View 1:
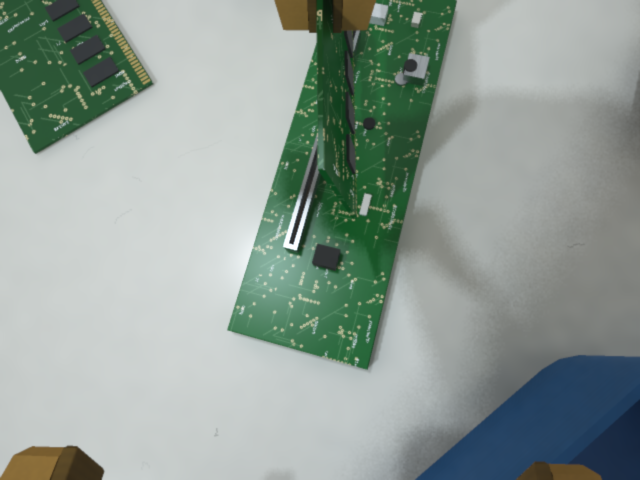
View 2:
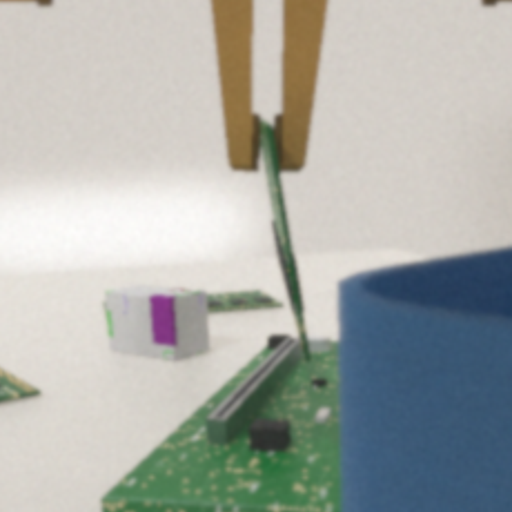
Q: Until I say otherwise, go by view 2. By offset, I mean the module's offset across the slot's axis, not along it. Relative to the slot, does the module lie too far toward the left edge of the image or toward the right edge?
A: It lies too far toward the right edge.
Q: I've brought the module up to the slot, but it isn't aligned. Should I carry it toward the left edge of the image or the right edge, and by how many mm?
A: The left edge, 11.0 mm
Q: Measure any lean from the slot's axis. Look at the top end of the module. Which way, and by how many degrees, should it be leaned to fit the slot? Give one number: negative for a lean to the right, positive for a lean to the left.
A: -7.6°
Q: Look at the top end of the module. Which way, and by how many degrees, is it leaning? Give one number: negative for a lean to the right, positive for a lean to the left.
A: +7.6°
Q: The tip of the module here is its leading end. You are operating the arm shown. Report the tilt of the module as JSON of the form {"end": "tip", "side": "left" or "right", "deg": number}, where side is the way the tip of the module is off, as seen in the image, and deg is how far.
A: {"end": "tip", "side": "right", "deg": 7.6}
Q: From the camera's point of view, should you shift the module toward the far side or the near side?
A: The near side
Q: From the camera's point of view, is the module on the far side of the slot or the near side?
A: The far side
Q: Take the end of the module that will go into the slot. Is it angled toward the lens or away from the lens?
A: Away from the lens
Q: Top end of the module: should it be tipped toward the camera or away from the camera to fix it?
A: away
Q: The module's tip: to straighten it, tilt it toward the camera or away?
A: Toward, by 4.9°.
